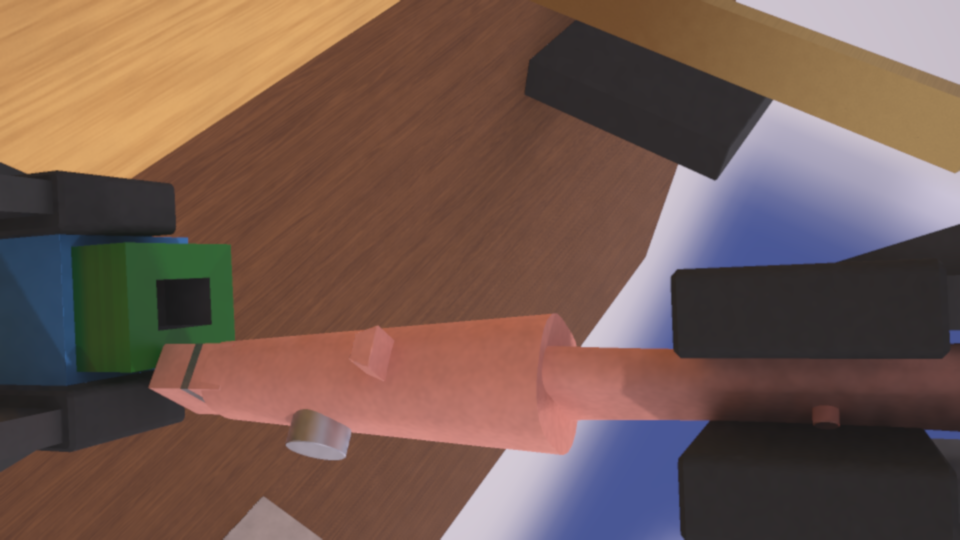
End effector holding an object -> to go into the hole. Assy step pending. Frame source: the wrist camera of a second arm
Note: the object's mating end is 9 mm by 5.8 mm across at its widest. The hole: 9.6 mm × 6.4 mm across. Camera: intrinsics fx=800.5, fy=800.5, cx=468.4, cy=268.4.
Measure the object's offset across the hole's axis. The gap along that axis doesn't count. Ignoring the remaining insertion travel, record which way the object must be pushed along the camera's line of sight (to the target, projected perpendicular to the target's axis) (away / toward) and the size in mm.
Away, 1.2 mm
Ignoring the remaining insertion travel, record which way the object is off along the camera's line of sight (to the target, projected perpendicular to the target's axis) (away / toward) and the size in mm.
Toward, 1.2 mm
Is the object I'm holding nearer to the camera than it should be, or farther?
It's nearer than it should be.
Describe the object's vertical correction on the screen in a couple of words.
Move it up
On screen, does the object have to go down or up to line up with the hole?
Up
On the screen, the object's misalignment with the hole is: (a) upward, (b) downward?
(b) downward
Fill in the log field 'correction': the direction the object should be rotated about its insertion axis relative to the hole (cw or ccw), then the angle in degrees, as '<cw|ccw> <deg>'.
ccw 30
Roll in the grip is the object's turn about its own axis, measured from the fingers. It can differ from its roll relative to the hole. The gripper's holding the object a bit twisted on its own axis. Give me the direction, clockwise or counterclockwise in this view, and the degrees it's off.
Clockwise, 28°
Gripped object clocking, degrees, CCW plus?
-28°
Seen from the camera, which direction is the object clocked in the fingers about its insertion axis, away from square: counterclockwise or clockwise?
clockwise
